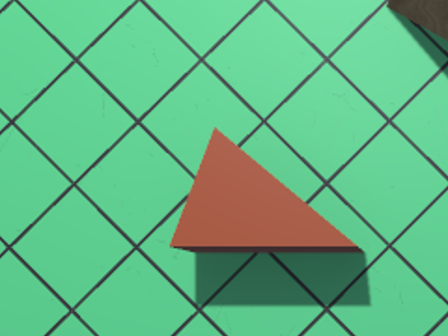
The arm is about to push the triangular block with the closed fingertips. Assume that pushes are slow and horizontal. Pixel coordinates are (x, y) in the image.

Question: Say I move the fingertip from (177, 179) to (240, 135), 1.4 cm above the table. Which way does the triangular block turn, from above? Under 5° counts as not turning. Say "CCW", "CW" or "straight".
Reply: CW
